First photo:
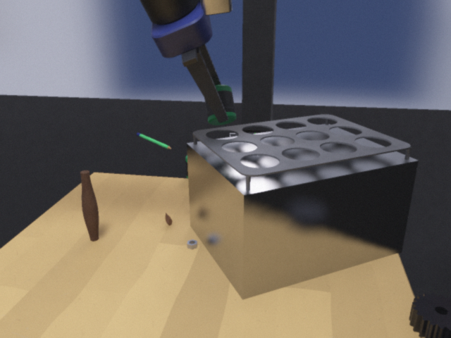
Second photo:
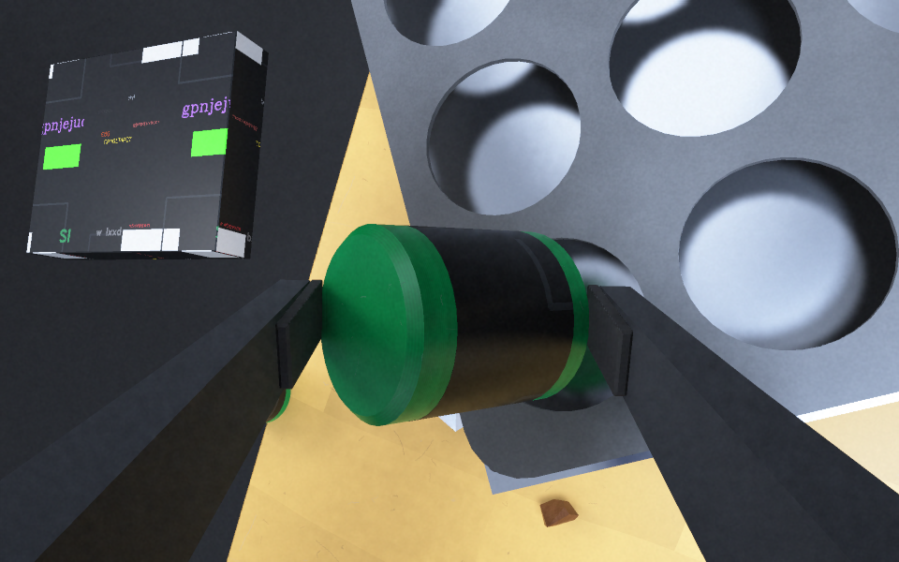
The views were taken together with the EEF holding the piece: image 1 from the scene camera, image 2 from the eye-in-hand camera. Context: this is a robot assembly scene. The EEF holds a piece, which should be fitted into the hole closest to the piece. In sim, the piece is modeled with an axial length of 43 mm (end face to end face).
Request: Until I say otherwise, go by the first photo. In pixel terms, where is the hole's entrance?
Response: (222, 134)
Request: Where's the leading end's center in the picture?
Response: (222, 121)
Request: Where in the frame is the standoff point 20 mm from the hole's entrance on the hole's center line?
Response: (222, 119)
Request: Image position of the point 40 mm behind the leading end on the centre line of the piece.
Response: (217, 91)
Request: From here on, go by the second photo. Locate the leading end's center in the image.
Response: (531, 315)
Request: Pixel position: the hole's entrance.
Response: (557, 323)
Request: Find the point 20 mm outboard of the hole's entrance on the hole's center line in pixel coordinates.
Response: (537, 317)
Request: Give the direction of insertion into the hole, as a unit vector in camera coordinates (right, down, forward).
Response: [0.38, 0.12, 0.92]
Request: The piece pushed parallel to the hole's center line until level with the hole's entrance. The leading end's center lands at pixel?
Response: (549, 319)
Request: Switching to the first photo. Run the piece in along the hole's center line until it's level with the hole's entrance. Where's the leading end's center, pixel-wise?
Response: (222, 134)
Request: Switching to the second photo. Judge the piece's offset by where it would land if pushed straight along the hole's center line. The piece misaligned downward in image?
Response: No
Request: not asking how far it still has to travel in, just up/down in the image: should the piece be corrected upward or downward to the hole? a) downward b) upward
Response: a
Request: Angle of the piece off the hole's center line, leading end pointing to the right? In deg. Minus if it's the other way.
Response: +31.5
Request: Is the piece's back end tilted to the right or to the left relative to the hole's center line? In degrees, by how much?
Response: Left, 31.5 degrees
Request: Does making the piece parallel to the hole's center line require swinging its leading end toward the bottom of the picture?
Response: Yes
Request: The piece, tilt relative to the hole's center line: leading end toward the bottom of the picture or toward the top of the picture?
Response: Up
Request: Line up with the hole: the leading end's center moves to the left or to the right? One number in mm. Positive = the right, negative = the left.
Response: +2.0
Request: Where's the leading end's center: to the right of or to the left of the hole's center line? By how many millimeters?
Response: Left, 2.0 mm
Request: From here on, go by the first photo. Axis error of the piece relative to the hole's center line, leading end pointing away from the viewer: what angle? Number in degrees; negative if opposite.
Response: -30.9
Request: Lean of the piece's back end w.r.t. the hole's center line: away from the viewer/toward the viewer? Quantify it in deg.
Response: Away, 30.9 degrees
